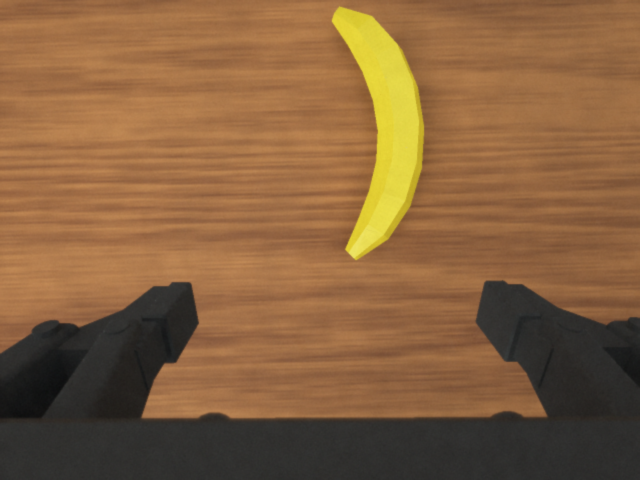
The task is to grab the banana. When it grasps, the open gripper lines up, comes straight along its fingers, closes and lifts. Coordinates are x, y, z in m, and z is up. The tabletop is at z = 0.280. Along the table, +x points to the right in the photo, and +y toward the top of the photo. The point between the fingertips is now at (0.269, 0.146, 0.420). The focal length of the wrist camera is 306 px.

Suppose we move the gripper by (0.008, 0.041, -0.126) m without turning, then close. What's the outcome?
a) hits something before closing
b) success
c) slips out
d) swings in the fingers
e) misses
a

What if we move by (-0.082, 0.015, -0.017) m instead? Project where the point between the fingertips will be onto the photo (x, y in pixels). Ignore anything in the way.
(93, 246)

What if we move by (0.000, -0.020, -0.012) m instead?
(335, 355)
